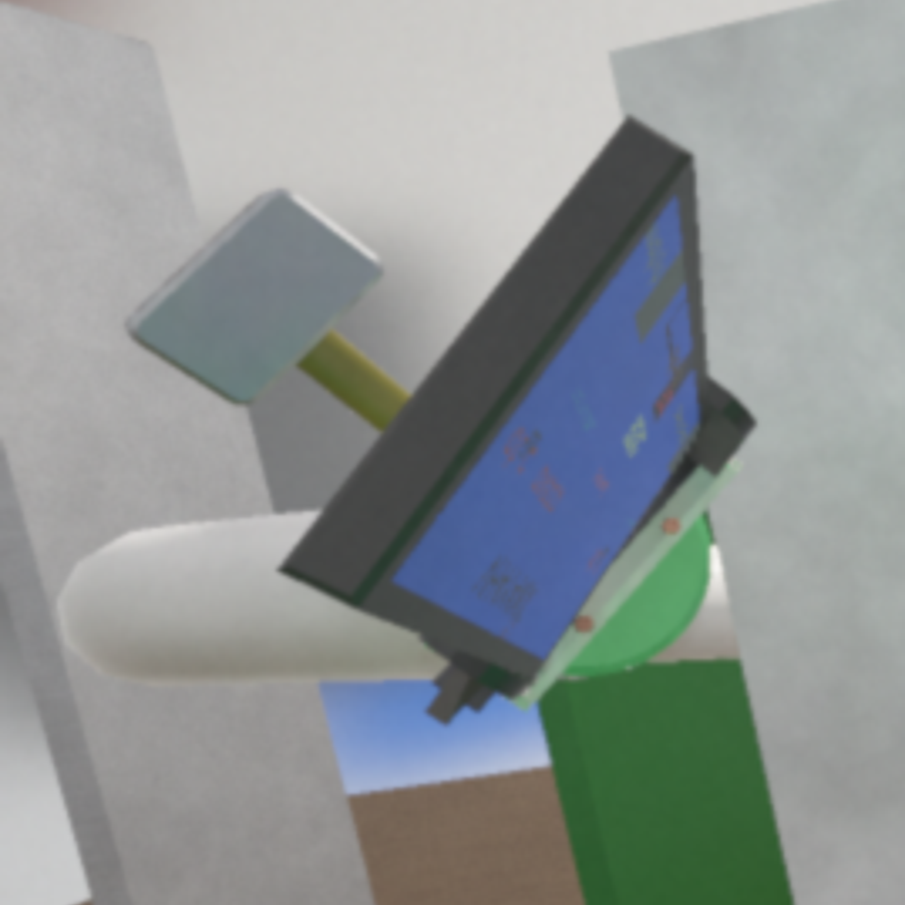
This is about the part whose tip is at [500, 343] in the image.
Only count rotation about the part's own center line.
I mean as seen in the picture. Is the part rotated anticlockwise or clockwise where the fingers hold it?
anticlockwise

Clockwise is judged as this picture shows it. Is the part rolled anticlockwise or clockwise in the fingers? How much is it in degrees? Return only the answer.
8 deg anticlockwise

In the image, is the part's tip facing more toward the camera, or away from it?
toward

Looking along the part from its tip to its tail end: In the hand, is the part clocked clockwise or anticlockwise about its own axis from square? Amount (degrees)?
8 deg anticlockwise

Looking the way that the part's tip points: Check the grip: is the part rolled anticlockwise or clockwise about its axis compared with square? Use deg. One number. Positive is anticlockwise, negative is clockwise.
-8
